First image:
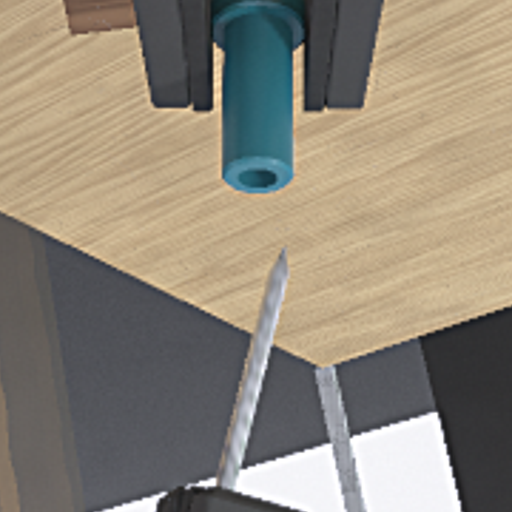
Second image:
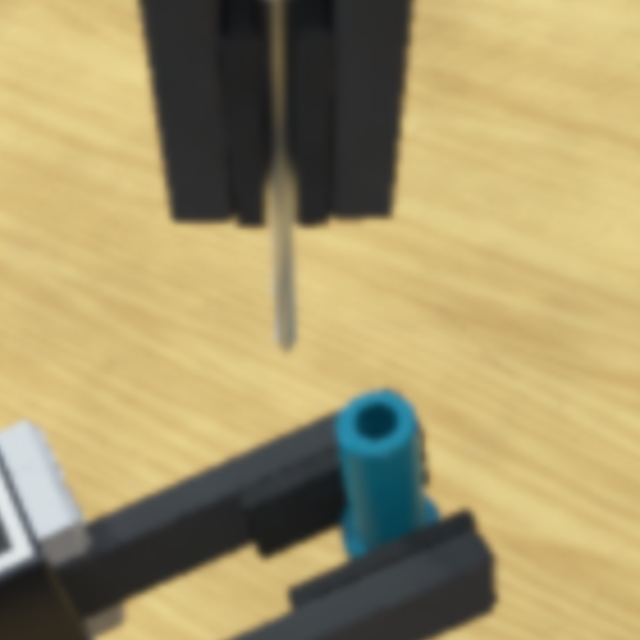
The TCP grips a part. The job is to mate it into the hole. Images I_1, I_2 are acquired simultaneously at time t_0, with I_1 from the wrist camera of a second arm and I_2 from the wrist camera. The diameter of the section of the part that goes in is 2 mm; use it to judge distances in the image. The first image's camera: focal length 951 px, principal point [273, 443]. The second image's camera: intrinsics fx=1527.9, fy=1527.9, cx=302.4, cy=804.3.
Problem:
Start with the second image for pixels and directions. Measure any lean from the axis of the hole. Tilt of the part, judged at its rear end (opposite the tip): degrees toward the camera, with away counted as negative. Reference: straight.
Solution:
13°

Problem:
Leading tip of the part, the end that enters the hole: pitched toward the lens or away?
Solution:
Away

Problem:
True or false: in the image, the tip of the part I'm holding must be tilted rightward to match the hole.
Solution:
True

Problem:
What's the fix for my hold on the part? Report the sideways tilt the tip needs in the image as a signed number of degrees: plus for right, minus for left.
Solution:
5°

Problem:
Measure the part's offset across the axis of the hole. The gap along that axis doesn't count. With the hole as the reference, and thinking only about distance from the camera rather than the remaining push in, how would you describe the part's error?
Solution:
Further from the camera than the target

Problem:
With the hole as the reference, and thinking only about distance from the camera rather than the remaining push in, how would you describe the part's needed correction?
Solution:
Closer to the camera
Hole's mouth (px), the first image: [257, 178]
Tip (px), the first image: [285, 246]
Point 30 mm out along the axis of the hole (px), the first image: [256, 443]
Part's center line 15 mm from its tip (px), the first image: [250, 386]
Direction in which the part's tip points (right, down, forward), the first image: [0.23, -0.96, 0.17]
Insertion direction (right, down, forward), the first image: [0.00, -0.98, 0.21]
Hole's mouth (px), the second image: [376, 421]
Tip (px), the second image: [286, 353]
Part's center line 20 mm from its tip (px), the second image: [282, 229]
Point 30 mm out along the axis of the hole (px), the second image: [344, 187]
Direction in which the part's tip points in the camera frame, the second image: [0.00, 0.20, 0.98]
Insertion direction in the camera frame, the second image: [0.13, 0.39, 0.91]
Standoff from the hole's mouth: 10.9 mm
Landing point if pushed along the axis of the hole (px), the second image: [301, 427]
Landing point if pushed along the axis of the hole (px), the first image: [285, 147]
